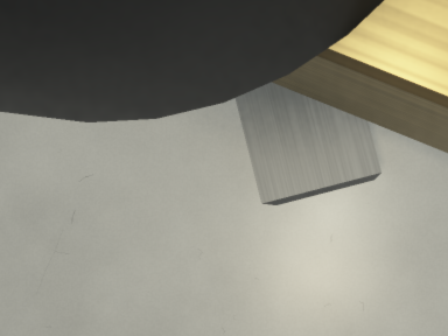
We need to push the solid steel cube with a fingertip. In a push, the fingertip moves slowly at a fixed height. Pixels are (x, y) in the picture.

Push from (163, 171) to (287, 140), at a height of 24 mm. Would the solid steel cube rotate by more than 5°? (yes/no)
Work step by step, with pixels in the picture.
In the picture, it goes mostly right.
The center of mass is at (309, 137).
The push's line passes through the center of mass.
Pushing right, through the center of mass, slides it with almost no turn.
Answer: no
